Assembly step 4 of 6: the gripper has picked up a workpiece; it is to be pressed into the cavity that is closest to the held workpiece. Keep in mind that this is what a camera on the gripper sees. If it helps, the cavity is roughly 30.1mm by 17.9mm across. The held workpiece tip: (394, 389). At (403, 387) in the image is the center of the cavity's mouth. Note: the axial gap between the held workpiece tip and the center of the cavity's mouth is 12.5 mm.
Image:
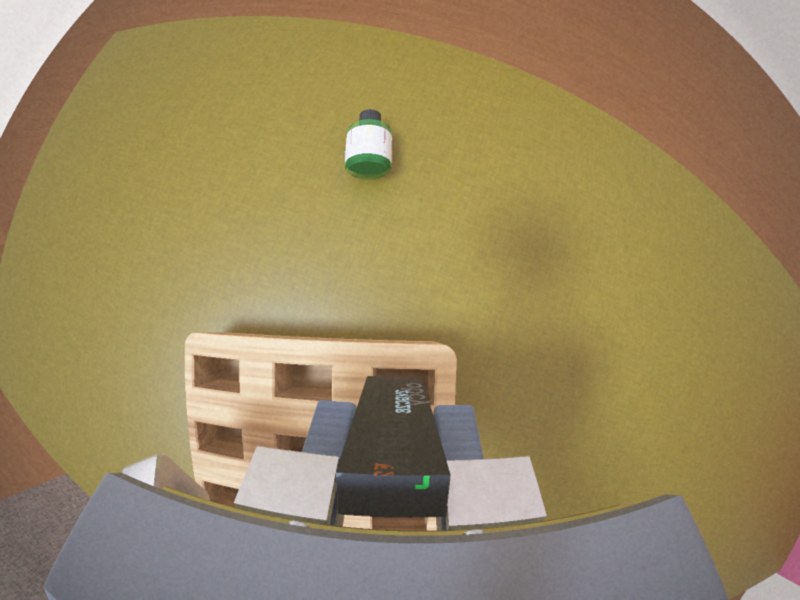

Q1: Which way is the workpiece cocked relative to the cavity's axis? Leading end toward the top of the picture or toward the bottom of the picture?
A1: Up
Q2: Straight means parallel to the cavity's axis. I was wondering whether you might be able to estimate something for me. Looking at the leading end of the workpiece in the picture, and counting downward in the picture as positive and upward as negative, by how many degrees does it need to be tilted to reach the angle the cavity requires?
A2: +7°
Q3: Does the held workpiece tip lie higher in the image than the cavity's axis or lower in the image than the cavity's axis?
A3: Higher
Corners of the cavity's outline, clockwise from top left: (372, 368), (435, 369), (434, 405), (372, 404)
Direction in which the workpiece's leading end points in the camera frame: [-0.02, -0.04, 1.00]
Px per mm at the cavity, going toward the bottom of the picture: 2.0
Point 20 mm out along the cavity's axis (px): (405, 396)
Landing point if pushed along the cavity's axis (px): (394, 384)
